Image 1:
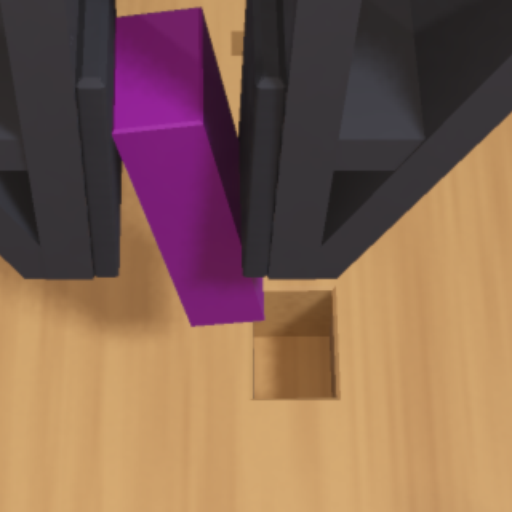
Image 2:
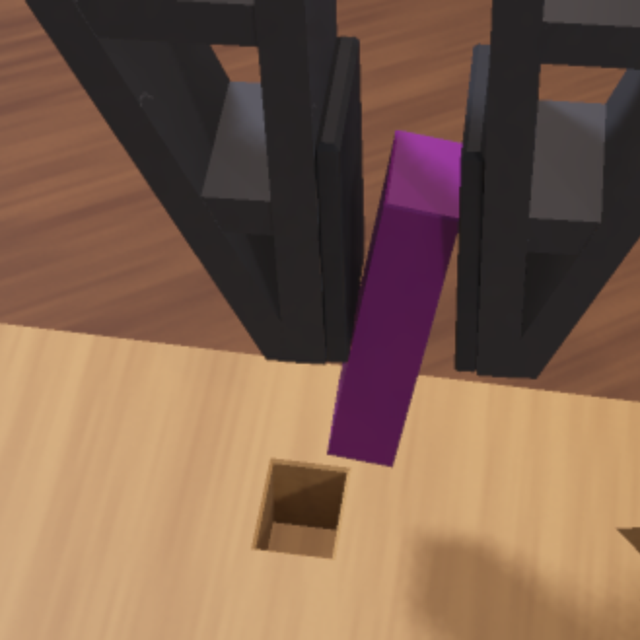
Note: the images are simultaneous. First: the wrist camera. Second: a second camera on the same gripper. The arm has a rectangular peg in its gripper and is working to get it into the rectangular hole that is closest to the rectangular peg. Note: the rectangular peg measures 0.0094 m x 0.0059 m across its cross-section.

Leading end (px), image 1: [227, 273]
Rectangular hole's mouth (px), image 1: [293, 341]
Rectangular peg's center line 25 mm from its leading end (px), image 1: [168, 101]
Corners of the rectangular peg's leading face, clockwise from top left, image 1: [190, 226], [261, 220], [264, 321], [191, 328]
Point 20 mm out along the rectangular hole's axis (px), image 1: [295, 225]
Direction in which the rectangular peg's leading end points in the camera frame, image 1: [0.18, 0.49, 0.85]
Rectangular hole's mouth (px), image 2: [302, 507]
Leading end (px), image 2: [365, 424]
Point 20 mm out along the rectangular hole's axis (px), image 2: [305, 361]
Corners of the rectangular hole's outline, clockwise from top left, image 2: [273, 461], [347, 470], [332, 556], [255, 547]
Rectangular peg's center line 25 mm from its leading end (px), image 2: [418, 212]
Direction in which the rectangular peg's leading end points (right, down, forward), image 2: [-0.19, 0.62, 0.76]
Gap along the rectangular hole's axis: 13 mm
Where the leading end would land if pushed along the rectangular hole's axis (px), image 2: [359, 514]
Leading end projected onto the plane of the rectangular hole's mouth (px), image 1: [231, 343]
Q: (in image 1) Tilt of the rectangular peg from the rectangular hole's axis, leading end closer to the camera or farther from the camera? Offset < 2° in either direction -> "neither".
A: neither
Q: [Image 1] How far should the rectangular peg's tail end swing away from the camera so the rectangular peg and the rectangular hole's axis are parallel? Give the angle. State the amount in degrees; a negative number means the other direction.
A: +2
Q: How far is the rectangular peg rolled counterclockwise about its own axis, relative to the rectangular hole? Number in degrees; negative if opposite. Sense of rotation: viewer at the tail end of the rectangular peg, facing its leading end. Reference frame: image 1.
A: +1
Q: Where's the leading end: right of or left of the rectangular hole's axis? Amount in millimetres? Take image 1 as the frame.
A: Left, 5 mm
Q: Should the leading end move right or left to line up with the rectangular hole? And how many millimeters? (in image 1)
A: Right, 5 mm
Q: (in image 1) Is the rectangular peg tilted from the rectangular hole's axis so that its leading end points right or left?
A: Right
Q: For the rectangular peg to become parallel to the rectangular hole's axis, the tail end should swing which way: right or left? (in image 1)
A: Right
